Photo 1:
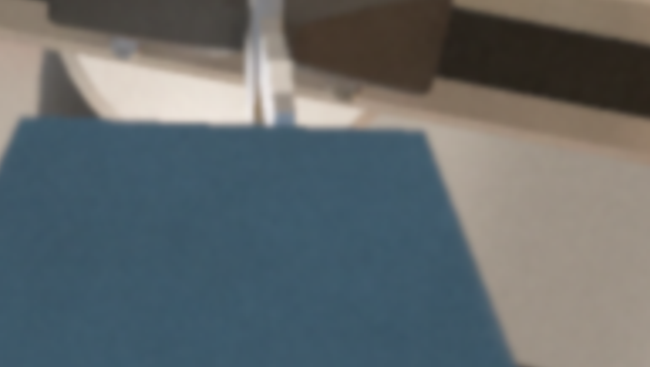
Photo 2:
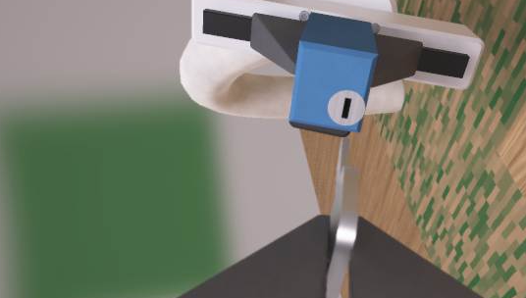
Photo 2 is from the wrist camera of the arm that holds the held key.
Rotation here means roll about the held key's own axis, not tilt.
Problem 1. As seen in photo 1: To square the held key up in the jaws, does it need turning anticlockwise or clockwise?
Clockwise
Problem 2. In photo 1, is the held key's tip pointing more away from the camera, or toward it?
Toward
